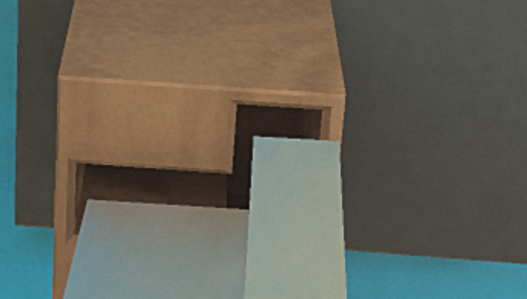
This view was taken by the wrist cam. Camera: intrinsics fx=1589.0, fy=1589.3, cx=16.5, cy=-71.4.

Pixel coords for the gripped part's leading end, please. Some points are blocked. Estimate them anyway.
(209, 240)

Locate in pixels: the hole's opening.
(192, 211)

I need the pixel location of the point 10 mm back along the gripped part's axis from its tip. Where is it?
(204, 284)

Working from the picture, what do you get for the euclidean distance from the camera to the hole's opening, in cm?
21.0 cm

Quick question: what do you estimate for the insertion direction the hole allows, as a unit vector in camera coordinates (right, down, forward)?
[0.12, -0.34, 0.93]

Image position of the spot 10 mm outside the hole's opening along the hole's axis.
(191, 252)

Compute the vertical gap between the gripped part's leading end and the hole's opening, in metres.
0.0090 m

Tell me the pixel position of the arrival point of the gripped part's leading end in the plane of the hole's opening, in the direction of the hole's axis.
(209, 203)

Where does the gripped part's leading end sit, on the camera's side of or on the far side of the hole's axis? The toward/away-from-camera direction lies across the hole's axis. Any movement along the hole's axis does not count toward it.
Camera's side

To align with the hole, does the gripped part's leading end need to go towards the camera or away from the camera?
Away

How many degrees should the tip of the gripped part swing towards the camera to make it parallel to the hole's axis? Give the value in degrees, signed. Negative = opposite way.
0.0

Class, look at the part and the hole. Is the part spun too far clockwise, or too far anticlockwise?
anticlockwise

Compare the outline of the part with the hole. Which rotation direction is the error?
Counterclockwise

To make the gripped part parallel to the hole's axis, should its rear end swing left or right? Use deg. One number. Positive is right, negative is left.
2.6

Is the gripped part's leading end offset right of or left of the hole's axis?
Right

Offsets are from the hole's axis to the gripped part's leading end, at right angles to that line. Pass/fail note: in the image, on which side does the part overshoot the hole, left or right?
Right
